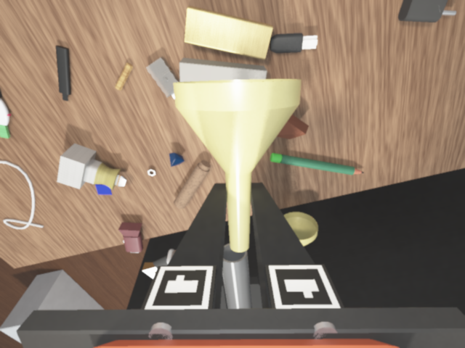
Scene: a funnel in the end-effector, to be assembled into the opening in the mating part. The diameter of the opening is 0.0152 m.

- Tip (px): (239, 246)
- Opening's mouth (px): (233, 252)
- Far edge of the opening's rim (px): (232, 244)
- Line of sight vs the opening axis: 47 degrees
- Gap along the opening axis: 10.1 mm
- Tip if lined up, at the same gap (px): (231, 239)
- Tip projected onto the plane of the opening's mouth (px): (240, 258)

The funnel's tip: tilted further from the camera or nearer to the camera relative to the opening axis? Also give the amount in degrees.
Nearer, 5 degrees

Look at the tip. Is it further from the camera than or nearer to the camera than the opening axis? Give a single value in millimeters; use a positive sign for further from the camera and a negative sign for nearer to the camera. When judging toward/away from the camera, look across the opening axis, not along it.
-6.4

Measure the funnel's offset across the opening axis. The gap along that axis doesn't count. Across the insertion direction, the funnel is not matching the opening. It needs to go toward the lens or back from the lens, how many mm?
Back from the lens, 6.4 mm.

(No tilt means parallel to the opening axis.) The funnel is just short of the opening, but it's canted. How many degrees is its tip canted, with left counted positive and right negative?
+4°

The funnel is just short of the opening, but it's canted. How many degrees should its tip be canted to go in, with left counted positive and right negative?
-4°
